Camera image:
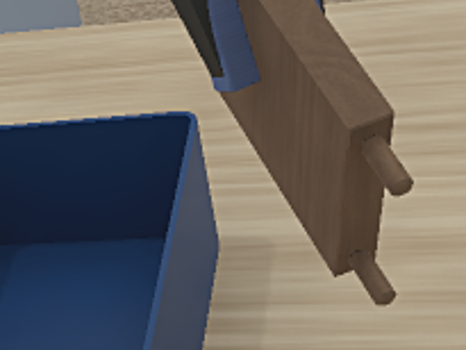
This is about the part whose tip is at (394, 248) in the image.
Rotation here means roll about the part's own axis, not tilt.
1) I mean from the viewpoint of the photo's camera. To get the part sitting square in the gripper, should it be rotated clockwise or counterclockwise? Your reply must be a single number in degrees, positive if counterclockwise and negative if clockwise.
-6

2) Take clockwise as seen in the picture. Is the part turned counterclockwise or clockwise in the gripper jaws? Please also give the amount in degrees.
counterclockwise, 6°

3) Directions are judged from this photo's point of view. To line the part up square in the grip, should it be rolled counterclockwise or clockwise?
clockwise

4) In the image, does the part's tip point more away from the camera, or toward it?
toward
